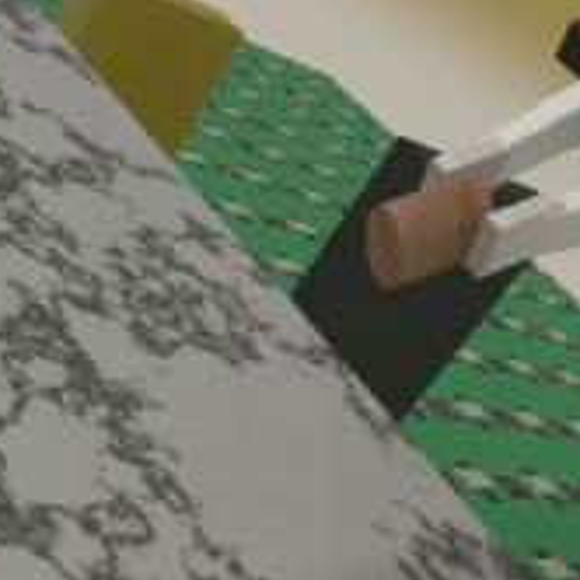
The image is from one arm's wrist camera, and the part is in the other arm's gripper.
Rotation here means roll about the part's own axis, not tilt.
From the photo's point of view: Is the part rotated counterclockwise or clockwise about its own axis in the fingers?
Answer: counterclockwise
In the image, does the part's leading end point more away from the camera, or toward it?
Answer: toward
